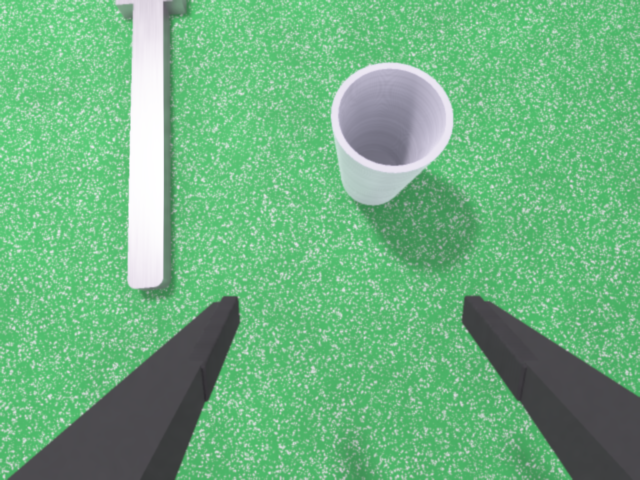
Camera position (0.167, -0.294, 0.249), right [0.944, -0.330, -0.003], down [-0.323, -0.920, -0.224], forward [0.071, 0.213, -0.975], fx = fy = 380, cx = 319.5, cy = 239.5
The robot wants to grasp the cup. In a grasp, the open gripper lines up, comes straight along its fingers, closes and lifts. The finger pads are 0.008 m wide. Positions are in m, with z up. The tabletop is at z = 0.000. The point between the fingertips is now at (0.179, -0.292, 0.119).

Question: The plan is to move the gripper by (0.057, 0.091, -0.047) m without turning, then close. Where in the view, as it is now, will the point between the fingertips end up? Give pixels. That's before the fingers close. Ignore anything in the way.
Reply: (386, 109)

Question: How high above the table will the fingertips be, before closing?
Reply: 0.072 m

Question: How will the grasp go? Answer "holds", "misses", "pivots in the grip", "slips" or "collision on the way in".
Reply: holds

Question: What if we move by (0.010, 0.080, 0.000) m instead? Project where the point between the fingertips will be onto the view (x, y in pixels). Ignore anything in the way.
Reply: (303, 100)

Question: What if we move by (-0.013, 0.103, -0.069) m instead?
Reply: (257, 149)

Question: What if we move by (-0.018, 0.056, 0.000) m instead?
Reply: (252, 178)

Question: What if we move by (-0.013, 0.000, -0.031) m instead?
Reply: (315, 323)
